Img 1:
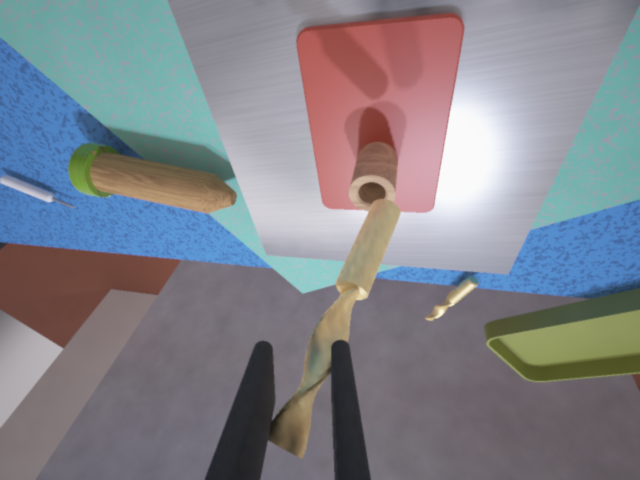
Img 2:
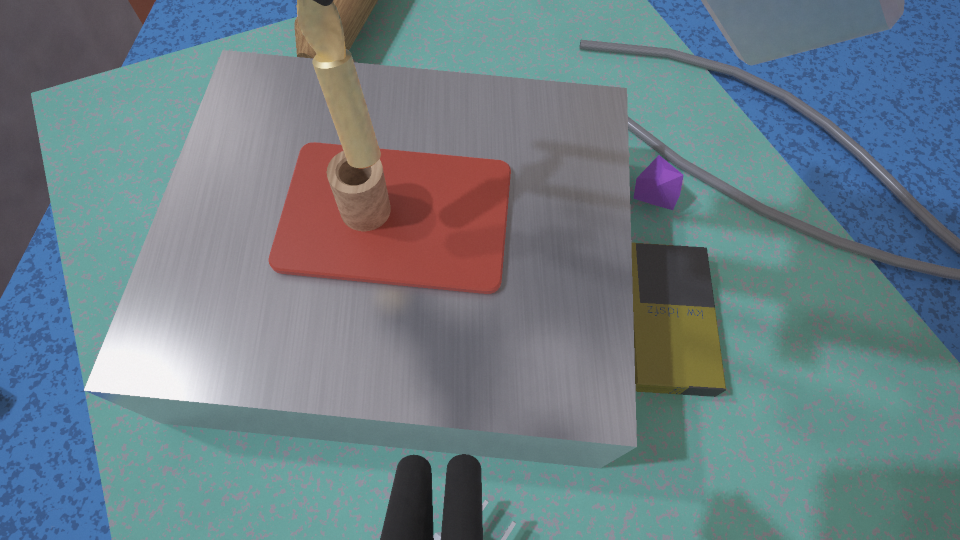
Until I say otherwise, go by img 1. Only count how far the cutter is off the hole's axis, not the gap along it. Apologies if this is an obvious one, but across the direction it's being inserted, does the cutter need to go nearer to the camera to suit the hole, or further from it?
further
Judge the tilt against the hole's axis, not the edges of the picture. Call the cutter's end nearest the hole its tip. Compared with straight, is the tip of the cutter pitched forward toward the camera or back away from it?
The tip is pitched forward toward the camera.
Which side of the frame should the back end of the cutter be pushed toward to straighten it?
Right
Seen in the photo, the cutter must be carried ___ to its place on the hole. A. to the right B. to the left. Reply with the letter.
B
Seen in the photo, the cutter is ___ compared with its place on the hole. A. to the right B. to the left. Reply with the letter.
A
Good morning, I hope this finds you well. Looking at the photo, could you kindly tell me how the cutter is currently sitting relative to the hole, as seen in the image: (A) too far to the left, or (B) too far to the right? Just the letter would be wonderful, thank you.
B
